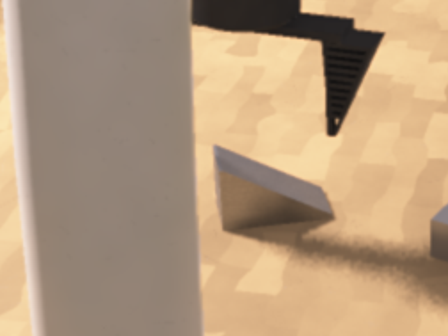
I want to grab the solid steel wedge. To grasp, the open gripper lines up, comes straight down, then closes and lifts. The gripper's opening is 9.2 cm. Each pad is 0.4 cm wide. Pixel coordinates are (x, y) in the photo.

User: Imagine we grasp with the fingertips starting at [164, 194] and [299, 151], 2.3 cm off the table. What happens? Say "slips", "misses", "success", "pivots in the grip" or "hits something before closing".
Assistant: slips
